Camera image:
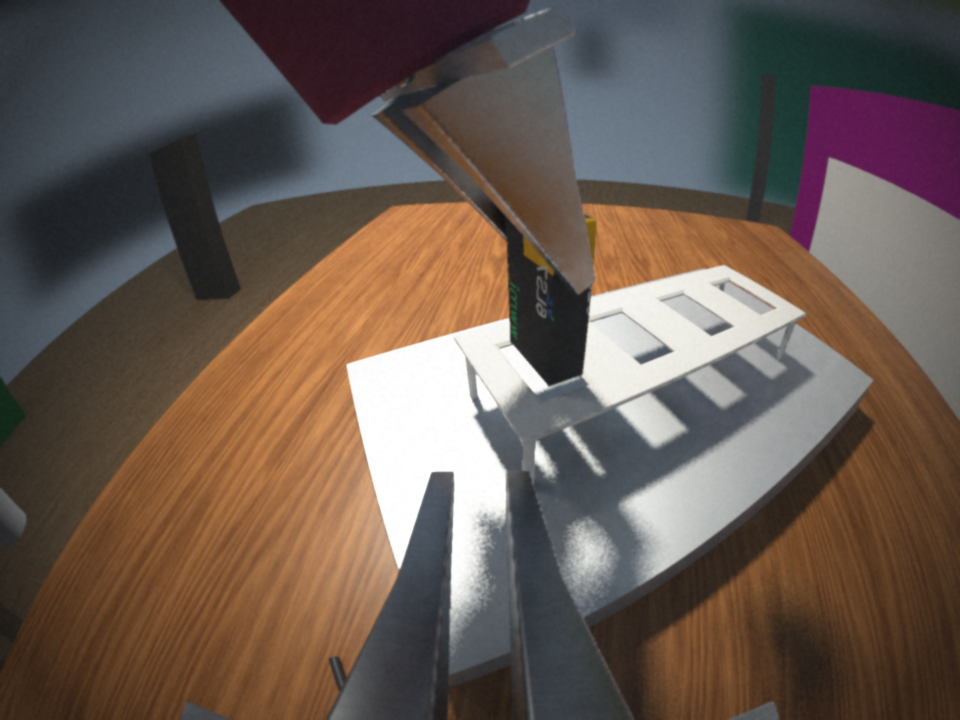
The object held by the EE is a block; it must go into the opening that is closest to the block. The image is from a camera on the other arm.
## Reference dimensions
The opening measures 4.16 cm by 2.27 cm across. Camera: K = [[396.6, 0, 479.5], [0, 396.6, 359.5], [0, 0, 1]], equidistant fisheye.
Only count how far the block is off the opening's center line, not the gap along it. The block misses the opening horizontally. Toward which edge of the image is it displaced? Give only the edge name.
right

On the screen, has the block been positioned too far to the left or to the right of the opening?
It has been positioned too far to the right.

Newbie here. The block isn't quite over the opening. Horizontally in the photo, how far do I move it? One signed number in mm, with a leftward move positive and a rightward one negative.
+1.2 mm
